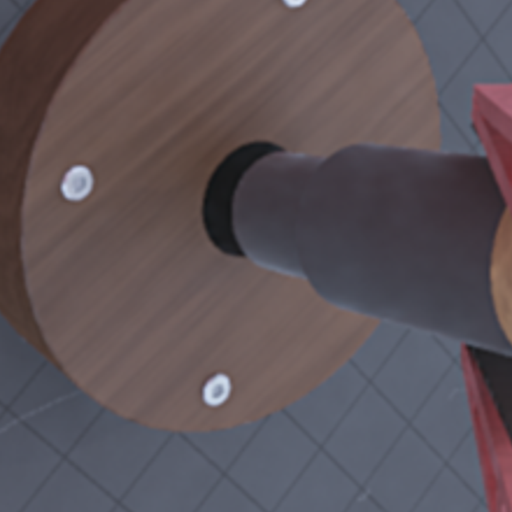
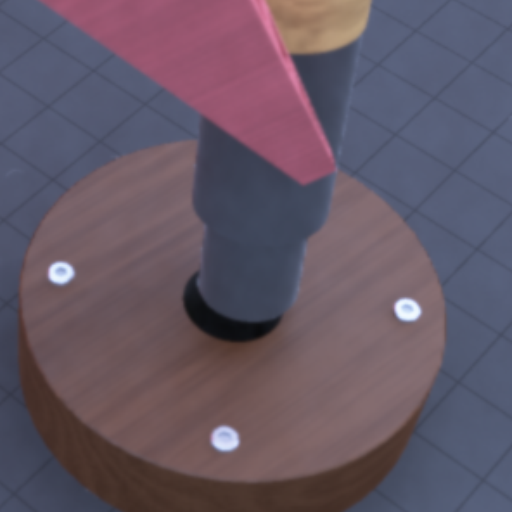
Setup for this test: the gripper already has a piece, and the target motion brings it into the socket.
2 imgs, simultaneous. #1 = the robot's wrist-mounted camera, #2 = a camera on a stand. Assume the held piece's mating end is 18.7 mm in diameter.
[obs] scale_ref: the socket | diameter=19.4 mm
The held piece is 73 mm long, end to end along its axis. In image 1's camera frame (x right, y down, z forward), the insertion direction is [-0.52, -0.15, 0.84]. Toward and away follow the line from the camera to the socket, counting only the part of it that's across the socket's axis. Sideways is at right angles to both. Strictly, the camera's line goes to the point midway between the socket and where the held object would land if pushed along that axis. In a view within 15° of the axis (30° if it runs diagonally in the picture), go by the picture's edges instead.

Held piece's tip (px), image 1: [278, 210]
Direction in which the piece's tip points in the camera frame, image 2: [0.00, 0.73, 0.69]
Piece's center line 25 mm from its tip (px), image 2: [263, 183]
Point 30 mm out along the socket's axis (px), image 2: [255, 197]
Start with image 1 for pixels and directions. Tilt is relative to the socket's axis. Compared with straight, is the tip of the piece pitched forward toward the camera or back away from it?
The tip is pitched back away from the camera.
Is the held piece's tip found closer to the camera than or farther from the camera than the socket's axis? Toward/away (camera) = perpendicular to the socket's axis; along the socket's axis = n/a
Farther
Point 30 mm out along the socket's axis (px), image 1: [372, 262]
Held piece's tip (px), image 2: [247, 289]
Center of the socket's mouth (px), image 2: [233, 300]
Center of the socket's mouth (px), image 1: [252, 199]
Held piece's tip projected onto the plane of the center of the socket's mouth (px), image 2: [244, 303]
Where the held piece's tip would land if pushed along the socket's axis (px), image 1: [261, 201]
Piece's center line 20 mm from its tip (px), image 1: [359, 225]
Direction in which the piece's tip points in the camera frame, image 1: [-0.52, 0.04, 0.85]
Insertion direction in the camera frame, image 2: [-0.01, 0.58, 0.82]
